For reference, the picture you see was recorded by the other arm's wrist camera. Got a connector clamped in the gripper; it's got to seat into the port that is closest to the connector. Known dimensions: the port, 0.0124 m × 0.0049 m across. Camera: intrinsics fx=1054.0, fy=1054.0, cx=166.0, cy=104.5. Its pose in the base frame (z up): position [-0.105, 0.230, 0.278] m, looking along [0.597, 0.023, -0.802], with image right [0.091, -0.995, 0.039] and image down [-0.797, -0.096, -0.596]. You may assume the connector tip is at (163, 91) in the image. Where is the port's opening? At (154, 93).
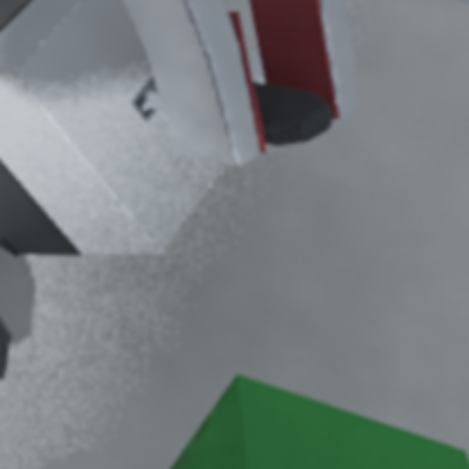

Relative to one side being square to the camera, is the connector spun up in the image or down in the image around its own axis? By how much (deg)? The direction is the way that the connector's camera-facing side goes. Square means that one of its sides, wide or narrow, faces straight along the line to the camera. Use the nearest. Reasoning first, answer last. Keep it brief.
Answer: Across its tip, its midline runs from (162, 83) to (164, 100)
Square to the camera, that would run from (165, 82) to (161, 100)
So it's rolled about 25° down in the image
Answer: Down, 25°
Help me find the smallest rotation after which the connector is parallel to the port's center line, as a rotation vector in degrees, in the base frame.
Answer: [-17, 10, 1]
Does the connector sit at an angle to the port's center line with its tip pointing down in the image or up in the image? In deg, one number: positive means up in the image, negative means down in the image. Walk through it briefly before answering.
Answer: Tip at (163, 91)
30 mm back along its center line: (263, 112)
If it were straight, that would be at (246, 76)
The difference has a component of 38.9 px down in the image
At about 4.47 px/mm, that's 38.9 / 4.47 = 8.7 mm
Its tail end leans asin(8.7 / 30) = 17° that way, so its tip points up in the image
Answer: 17
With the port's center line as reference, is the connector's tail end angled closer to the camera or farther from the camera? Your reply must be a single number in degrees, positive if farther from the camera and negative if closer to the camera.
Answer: 10
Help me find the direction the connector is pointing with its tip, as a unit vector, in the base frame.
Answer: [0.44, 0.78, -0.44]
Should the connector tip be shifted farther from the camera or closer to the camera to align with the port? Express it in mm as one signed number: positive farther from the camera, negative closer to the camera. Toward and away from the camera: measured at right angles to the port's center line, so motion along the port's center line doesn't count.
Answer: 0.0
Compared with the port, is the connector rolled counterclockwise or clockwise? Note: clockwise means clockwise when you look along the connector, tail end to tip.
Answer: Clockwise
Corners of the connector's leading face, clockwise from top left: (146, 90), (178, 76), (180, 93), (148, 108)
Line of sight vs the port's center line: 38°
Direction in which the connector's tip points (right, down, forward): [-0.76, -0.16, 0.63]
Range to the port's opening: 26.0 cm
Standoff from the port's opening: 3.7 mm
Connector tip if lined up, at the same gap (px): (163, 91)
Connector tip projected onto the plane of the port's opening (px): (154, 93)
